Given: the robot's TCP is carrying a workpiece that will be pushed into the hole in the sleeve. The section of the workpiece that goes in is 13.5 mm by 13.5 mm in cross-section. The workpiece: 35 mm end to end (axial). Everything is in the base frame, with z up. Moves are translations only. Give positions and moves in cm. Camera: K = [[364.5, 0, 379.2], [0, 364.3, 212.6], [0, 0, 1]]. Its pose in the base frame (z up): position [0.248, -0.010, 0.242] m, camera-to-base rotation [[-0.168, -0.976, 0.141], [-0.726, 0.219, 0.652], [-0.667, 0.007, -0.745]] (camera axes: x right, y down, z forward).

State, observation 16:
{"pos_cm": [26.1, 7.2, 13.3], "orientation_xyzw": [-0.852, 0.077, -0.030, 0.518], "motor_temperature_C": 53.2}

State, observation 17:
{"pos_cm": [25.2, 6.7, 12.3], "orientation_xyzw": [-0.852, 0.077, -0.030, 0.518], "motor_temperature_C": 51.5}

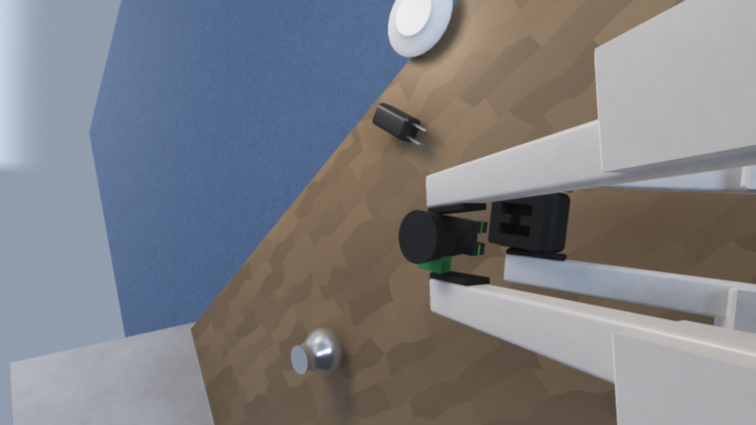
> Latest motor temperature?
51.5 C
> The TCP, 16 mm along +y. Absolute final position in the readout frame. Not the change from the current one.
[25.2, 8.3, 12.3]
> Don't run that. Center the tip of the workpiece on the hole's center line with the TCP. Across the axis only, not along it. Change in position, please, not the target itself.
[0.5, -1.0, 0.1]
